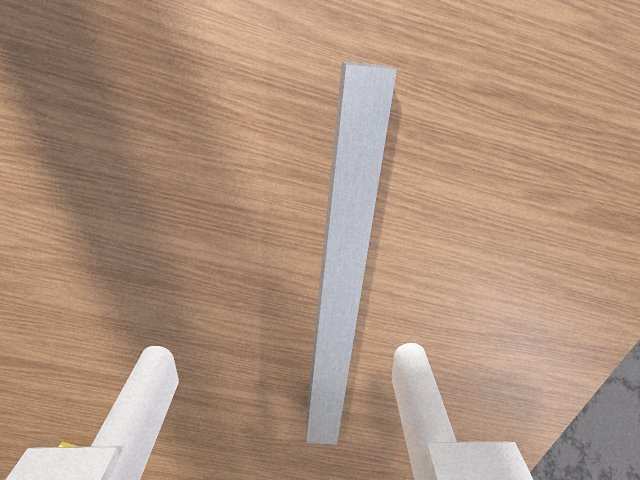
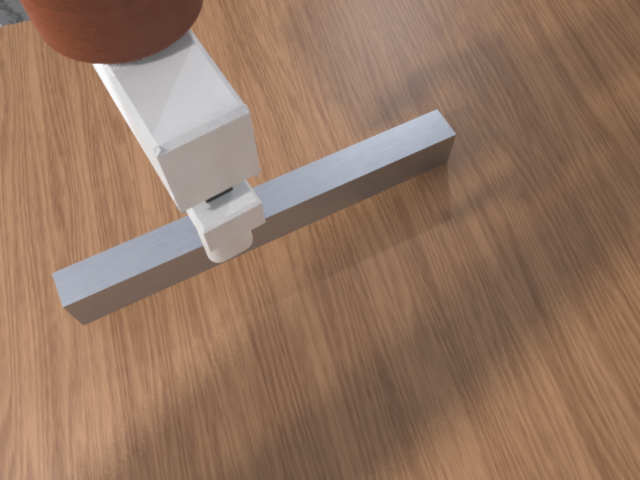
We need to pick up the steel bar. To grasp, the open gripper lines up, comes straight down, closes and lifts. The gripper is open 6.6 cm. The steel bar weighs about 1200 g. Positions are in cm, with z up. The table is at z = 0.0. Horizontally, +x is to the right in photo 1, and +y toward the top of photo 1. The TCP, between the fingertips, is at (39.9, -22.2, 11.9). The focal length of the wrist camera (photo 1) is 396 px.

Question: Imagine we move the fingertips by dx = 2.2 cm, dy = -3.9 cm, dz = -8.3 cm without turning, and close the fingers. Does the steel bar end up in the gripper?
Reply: No
